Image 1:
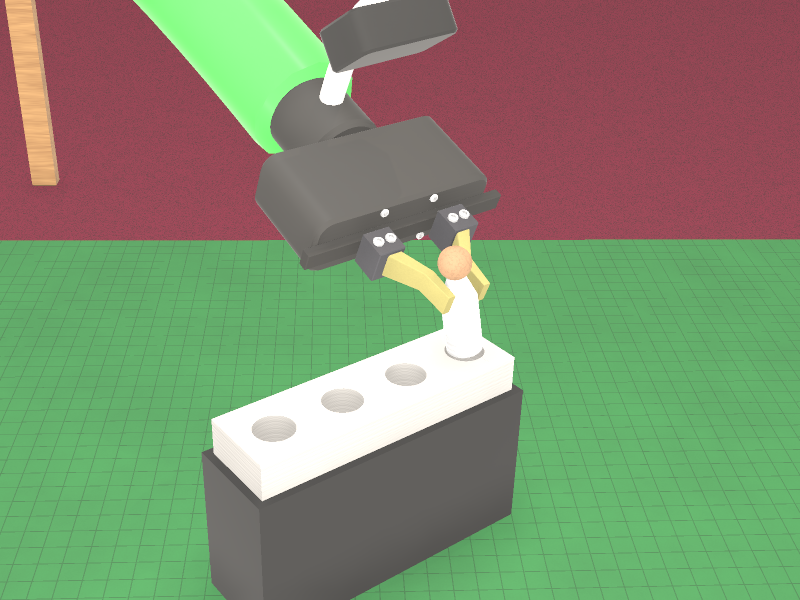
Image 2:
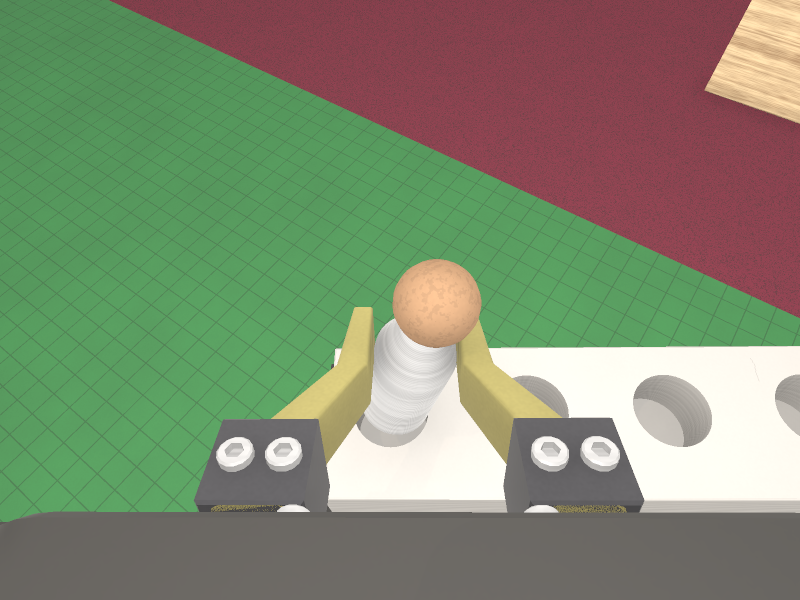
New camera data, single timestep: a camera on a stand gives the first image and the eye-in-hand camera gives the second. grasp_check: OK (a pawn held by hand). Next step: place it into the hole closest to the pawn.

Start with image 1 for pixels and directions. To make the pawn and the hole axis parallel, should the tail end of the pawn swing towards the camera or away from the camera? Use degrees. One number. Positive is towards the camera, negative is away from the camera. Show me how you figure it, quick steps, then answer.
Leading end at (464, 347)
50 mm back along its center line: (455, 272)
If it were straight, that would be at (469, 266)
The difference has a component of 5.4 px towards the camera
At about 0.89 px/mm, that's 5.4 / 0.89 = 6.1 mm
Its tail end leans asin(6.1 / 50) = 7° that way, so its leading end points away from the camera
Answer: -7

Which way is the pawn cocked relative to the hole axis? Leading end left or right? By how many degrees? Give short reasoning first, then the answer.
Leading end at (464, 347)
50 mm back along its center line: (455, 272)
If it were straight, that would be at (469, 266)
The difference has a component of 13.3 px left
At about 1.91 px/mm, that's 13.3 / 1.91 = 7.0 mm
Its tail end leans asin(7.0 / 50) = 8° that way, so its leading end points right
Answer: Right, 8°

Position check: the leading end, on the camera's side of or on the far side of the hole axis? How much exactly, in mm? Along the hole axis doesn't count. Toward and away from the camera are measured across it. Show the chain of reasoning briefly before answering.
Image 1: leading end at (464, 347), hole at (464, 350)
Image 2: leading end at (395, 401), hole at (391, 410)
Let g be the gap along the axis, d the offset away from image 1's camera, and s the offset to the right in image 1
s ≈ 0.0 mm
In image 1 it looks 1.8 mm out along the axis: 0.85 g + 0.53 d = 1.8
In image 2 it looks 2.4 mm out along the axis: 0.35 g - 0.6 d + 0.72 s = 2.4
Solving: g = 3.4 mm, d = -2.0 mm
Answer: Camera's side, 2.0 mm
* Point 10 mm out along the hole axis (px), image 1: (465, 334)
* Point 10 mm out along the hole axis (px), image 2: (389, 397)
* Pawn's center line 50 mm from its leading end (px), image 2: (430, 317)
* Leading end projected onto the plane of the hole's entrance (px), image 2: (395, 405)
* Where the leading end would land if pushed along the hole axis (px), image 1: (464, 352)

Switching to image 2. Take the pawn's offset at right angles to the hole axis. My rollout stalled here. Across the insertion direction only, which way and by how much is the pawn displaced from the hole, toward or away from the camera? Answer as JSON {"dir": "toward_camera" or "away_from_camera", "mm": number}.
{"dir": "away_from_camera", "mm": 1.3}

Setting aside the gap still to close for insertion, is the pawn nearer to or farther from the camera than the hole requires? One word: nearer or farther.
farther
